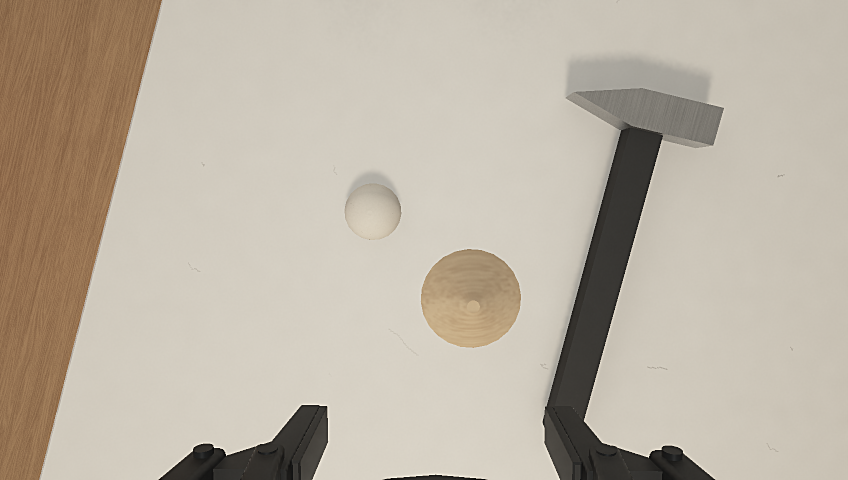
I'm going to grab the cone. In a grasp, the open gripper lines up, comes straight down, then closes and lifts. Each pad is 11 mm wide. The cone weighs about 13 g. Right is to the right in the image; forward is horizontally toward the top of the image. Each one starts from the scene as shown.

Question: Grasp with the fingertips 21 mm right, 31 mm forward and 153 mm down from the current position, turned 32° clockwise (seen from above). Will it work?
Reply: No.

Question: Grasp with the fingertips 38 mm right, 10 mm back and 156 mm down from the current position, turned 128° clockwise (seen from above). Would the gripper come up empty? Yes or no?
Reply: Yes

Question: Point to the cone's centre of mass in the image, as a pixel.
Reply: [471, 300]
